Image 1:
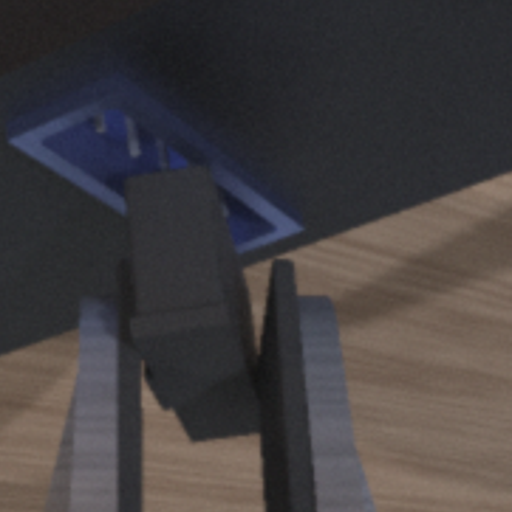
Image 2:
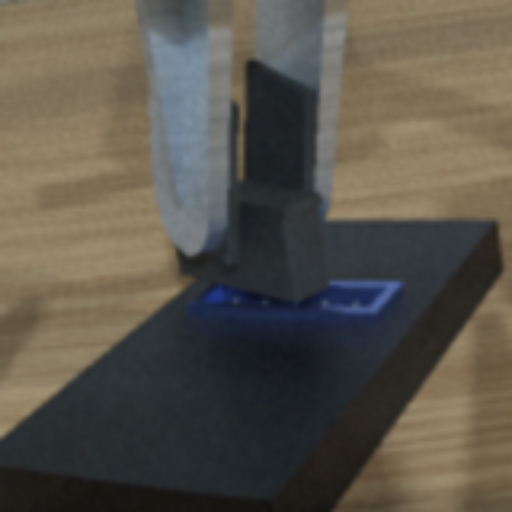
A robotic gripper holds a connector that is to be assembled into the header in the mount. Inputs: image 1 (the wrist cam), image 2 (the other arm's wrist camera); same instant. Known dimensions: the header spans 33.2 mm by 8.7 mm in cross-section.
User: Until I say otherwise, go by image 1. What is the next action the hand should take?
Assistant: Turn the connector 21° anticlockwise, as seen from its back end. Shift the connector 2 mm to the left and 10 mm toward the viewer. Then slide it straight in.
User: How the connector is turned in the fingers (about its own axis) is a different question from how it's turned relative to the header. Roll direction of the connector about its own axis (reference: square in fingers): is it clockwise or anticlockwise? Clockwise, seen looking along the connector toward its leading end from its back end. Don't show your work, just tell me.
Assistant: anticlockwise
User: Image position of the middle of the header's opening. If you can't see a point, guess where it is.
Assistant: (168, 189)
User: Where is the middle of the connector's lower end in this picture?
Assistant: (191, 238)
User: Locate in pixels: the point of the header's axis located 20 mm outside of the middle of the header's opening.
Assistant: (194, 372)
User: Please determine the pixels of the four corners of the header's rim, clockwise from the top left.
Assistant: (36, 141), (114, 107), (281, 229), (211, 255)
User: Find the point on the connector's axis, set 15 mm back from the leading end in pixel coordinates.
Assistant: (206, 370)
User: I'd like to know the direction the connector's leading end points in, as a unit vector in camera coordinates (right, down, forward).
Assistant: [-0.08, -0.91, 0.41]
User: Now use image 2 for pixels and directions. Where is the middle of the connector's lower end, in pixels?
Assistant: (251, 281)
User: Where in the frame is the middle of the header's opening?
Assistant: (292, 294)
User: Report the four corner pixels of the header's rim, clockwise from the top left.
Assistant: (200, 301), (222, 282), (388, 286), (370, 307)
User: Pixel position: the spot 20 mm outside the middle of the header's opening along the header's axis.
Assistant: (273, 187)
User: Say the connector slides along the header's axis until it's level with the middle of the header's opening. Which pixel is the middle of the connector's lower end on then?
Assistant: (252, 286)
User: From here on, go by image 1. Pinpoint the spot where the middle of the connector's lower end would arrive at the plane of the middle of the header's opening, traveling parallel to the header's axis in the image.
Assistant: (190, 230)
